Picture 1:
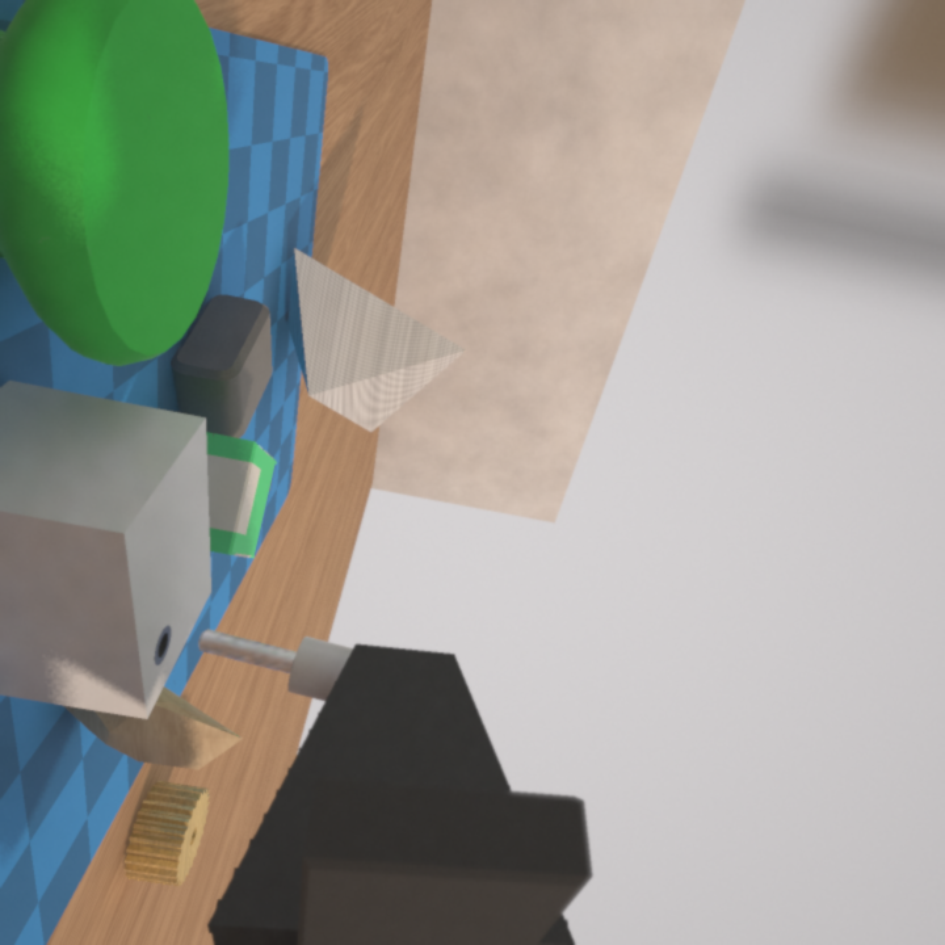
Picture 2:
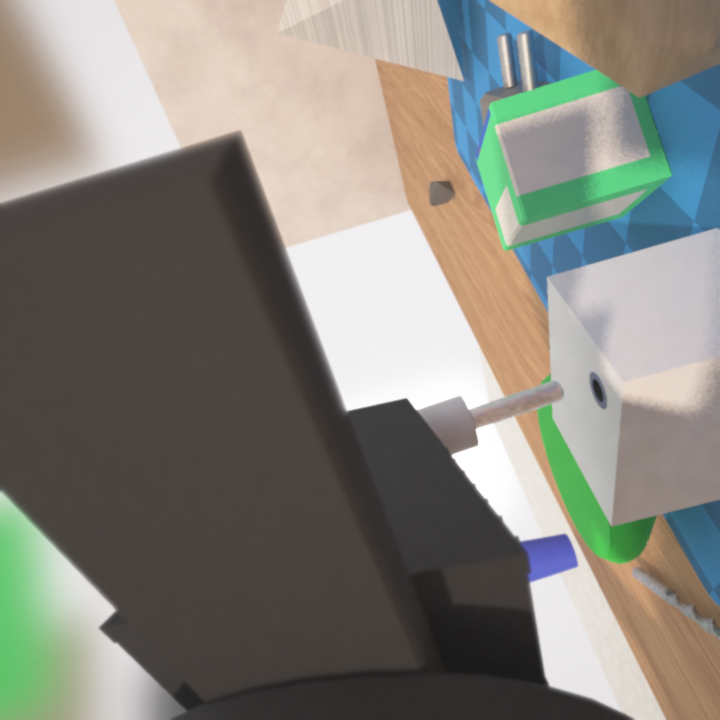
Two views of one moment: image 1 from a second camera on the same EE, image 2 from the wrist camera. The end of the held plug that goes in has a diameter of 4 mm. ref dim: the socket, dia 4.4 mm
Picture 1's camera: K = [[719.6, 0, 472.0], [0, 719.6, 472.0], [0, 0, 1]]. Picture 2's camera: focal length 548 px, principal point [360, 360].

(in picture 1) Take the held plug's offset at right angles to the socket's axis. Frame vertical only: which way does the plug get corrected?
Toward the bottom
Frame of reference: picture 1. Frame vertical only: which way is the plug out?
Toward the top
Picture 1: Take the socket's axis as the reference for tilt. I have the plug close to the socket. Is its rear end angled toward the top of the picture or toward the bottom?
Bottom
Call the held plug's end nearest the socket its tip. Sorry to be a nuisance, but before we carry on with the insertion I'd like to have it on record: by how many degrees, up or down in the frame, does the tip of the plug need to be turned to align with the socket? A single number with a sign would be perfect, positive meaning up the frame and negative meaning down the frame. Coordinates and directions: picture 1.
-4°
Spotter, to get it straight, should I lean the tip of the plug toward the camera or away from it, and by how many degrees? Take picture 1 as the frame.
Toward the camera, 3°
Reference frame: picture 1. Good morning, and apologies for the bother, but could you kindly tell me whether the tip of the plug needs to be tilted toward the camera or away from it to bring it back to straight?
Toward
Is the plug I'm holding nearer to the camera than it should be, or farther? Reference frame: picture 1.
It's farther than it should be.
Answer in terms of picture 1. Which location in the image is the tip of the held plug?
[201, 639]
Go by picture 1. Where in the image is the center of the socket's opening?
[162, 645]
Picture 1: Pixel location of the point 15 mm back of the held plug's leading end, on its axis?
[281, 659]
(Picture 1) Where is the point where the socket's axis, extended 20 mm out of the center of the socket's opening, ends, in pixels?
[275, 664]
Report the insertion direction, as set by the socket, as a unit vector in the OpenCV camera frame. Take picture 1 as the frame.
[-0.98, -0.19, -0.06]
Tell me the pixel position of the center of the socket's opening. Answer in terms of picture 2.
[598, 390]
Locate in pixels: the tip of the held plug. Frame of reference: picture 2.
[560, 389]
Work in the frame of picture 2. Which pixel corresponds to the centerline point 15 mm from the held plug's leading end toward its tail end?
[484, 415]
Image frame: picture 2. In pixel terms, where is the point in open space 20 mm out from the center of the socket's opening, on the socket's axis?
[490, 419]
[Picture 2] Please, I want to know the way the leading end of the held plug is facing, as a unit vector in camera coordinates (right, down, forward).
[0.95, -0.32, 0.00]
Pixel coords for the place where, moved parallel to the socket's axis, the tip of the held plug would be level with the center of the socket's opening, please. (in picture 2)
[591, 381]
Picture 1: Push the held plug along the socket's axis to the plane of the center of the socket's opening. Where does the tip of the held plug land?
[168, 633]
